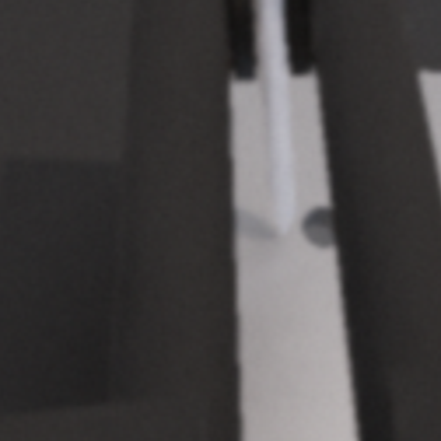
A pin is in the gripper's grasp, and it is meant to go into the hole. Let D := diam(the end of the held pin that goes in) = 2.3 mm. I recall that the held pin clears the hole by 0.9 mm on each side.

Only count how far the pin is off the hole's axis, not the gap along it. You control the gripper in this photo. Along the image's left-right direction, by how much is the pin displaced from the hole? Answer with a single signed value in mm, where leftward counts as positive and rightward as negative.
+3.3 mm

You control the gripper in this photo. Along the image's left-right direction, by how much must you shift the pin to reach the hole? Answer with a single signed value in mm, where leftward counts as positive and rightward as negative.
-3.3 mm

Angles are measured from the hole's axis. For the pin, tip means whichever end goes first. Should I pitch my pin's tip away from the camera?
Yes.

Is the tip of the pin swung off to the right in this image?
Yes.

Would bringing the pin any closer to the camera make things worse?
Yes
